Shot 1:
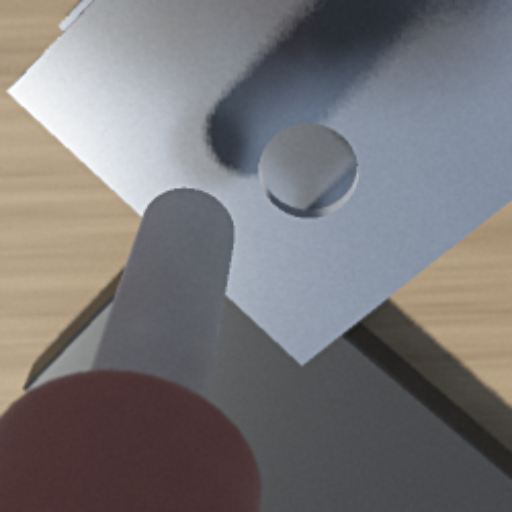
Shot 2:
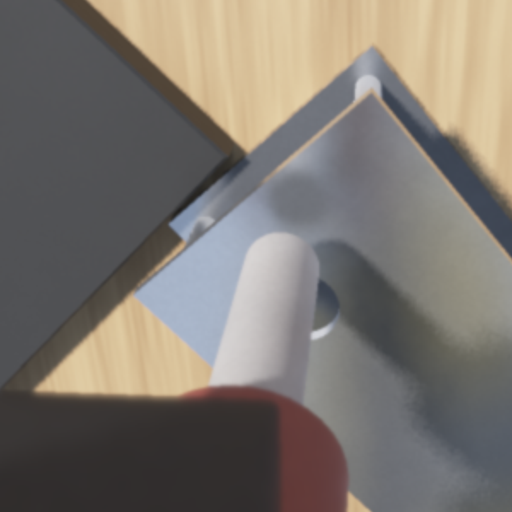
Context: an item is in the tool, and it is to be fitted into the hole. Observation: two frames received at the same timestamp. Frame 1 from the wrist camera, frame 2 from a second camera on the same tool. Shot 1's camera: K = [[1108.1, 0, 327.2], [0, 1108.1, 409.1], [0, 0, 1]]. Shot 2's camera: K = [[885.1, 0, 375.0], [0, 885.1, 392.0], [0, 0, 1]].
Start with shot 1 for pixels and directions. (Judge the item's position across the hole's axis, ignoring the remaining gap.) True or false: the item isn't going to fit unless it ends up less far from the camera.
True
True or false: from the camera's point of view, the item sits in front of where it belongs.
False
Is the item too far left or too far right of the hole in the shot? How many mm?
Left, 14.1 mm
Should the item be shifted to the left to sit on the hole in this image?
No
